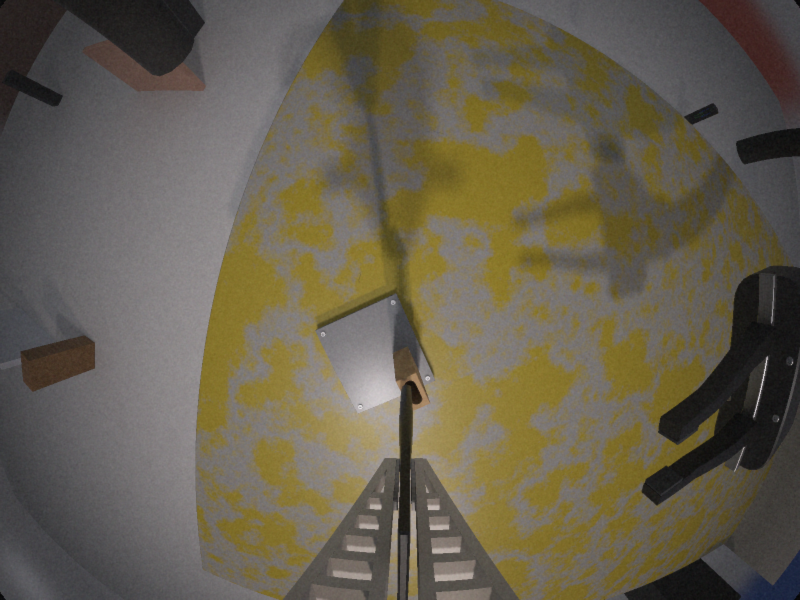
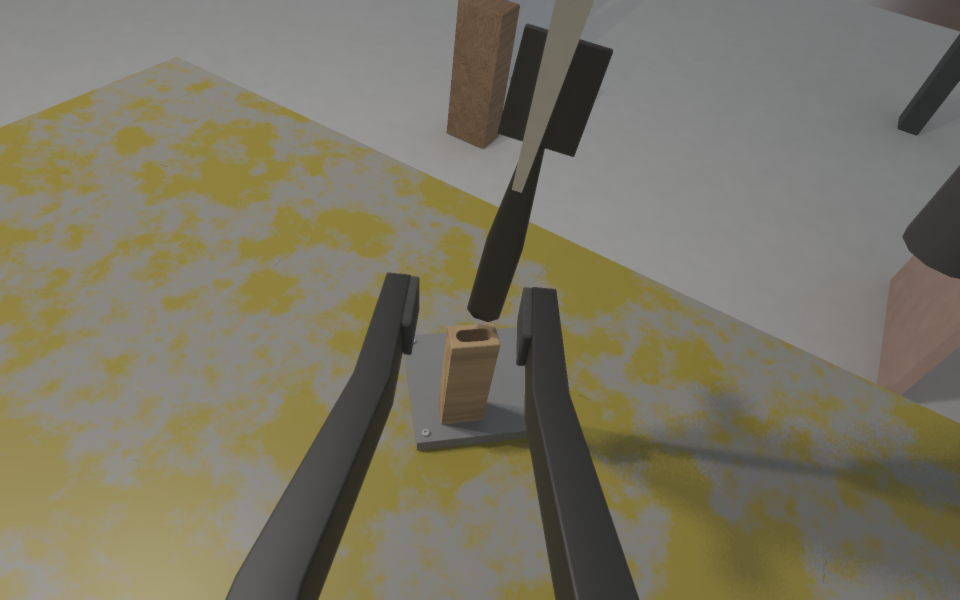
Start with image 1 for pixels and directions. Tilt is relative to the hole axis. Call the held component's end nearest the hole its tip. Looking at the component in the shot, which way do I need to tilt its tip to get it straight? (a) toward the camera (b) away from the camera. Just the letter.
a
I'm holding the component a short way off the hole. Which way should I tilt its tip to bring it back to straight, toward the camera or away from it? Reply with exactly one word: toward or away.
toward
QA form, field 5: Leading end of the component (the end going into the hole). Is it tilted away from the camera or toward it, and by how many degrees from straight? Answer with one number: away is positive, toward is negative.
5°
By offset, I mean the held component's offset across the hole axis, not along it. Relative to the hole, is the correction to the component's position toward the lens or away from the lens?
Away from the lens
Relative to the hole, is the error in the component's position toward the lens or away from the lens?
Toward the lens
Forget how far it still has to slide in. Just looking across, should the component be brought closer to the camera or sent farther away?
farther away
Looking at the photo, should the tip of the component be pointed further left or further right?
It should be pointed further left.
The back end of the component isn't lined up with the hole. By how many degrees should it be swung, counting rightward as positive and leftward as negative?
+3°
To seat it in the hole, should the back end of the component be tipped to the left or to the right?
right
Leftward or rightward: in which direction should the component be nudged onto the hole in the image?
Rightward
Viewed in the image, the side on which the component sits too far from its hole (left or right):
Left
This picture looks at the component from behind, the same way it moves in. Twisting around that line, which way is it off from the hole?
Clockwise.
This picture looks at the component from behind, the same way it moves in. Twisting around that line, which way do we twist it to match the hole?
Counterclockwise.
